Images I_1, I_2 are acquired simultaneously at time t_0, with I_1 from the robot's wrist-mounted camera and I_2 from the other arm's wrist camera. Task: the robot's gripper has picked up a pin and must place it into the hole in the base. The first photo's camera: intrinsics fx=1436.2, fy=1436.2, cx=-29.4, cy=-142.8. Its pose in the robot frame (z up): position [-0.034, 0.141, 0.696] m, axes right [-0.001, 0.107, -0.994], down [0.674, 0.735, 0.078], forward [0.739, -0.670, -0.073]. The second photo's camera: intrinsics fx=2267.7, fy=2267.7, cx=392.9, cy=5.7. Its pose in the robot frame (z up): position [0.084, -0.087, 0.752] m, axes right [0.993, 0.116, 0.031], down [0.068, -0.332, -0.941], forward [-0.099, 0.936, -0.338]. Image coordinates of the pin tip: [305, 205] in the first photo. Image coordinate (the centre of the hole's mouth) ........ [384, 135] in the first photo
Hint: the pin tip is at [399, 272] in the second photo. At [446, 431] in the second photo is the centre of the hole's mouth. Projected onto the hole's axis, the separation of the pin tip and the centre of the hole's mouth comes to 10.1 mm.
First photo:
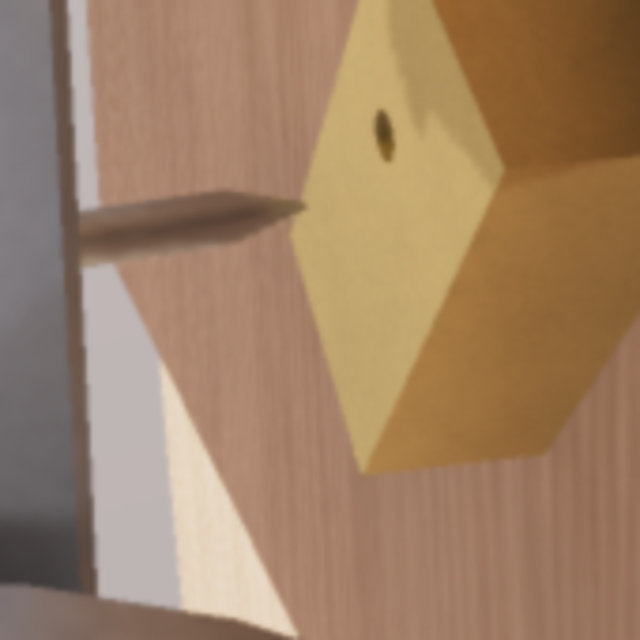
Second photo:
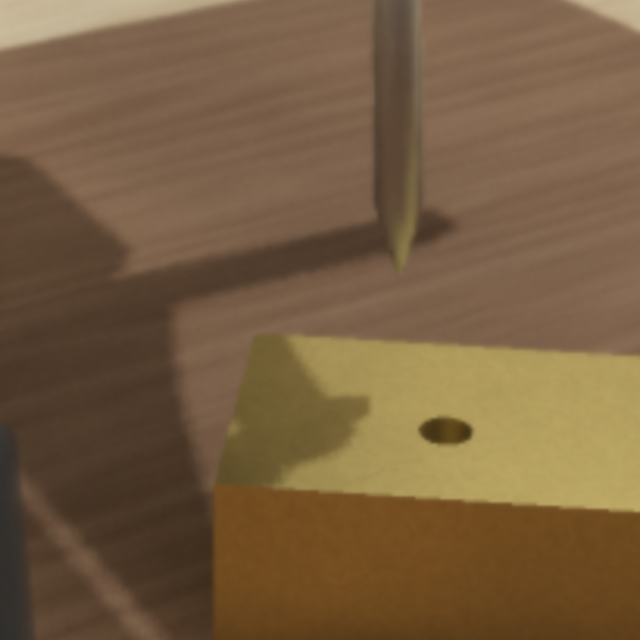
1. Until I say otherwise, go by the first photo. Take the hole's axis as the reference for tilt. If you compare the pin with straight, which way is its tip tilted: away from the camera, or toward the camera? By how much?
Away from the camera, 5 degrees
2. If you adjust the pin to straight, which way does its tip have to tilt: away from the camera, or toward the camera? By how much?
Toward the camera, 5 degrees
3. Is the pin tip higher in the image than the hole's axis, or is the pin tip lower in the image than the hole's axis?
lower
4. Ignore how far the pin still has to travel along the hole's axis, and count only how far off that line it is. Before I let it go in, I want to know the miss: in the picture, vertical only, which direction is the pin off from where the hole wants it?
Down
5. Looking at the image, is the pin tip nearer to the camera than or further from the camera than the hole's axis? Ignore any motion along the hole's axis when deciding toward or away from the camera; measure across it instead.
nearer
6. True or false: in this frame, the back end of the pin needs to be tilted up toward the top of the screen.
True
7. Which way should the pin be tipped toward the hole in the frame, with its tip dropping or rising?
dropping
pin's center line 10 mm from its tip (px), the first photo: [183, 224]
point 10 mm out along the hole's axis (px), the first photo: [270, 146]
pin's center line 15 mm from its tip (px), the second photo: [397, 107]
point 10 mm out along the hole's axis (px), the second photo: [450, 324]
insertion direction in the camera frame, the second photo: [-0.03, 0.94, 0.34]
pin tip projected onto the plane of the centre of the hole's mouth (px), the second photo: [395, 376]
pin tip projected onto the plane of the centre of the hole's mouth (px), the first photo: [431, 193]
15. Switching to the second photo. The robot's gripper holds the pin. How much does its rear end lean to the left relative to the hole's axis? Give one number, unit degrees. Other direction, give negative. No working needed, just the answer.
3
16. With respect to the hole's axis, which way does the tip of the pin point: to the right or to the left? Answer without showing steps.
right
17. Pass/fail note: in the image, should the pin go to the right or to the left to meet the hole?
To the right
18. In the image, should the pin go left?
No
